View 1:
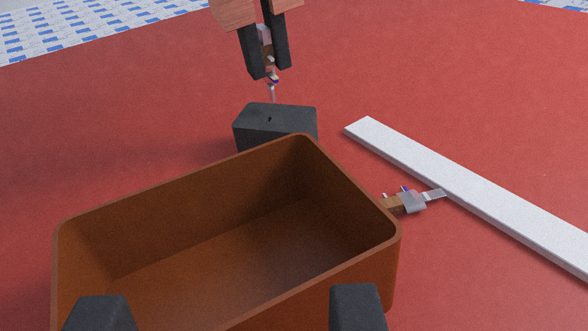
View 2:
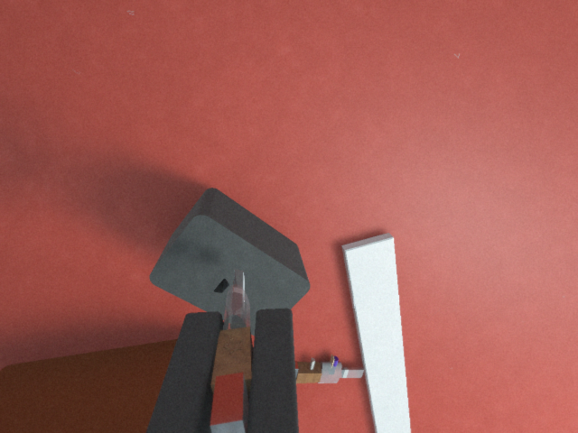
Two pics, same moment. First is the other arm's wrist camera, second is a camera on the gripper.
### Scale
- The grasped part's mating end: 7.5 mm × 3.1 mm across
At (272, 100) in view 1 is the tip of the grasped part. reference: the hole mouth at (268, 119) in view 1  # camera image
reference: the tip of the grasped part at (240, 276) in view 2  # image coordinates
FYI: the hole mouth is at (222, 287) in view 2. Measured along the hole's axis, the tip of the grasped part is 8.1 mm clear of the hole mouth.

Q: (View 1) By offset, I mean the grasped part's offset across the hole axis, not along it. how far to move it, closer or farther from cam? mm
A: closer, 11.7 mm

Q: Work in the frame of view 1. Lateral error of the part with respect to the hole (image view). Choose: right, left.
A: Right

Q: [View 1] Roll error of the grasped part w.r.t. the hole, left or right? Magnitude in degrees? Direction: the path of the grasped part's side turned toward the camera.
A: Right, 43°

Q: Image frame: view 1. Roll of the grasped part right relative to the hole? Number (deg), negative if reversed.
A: +43

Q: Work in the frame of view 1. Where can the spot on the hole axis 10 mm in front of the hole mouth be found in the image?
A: (266, 107)

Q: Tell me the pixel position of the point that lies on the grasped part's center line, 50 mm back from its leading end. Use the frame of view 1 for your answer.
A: (262, 33)

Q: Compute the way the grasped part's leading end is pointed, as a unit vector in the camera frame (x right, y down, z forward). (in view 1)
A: [0.10, 0.77, 0.63]

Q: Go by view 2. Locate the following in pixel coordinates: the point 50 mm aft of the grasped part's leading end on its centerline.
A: (232, 419)

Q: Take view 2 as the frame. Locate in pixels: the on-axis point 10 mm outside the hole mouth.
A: (219, 303)

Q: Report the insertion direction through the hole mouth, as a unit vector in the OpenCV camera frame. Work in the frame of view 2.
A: [-0.13, -0.39, 0.91]

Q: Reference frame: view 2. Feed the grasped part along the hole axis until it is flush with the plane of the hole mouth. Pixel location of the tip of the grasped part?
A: (240, 264)

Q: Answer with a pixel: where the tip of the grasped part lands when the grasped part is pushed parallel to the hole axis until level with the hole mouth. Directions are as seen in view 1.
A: (274, 110)
